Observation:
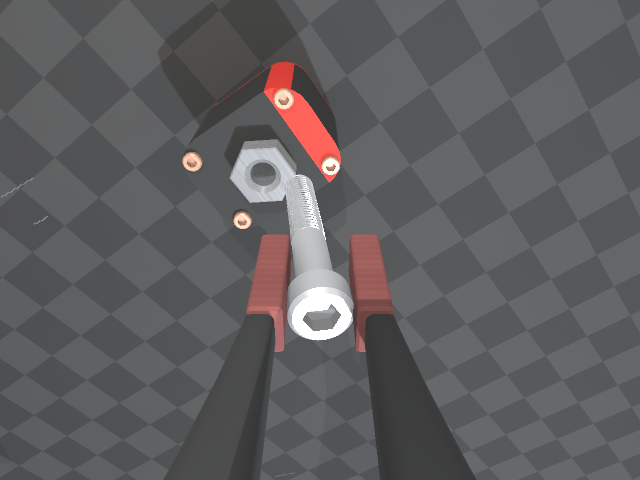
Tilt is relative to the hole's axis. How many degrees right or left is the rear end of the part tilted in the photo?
5.5° right.
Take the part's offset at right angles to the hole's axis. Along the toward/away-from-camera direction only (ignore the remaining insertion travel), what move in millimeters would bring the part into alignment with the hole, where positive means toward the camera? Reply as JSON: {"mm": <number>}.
{"mm": -10.1}
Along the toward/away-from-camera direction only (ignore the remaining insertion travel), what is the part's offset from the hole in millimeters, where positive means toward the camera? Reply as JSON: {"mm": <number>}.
{"mm": 10.1}
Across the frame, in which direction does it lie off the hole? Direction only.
right
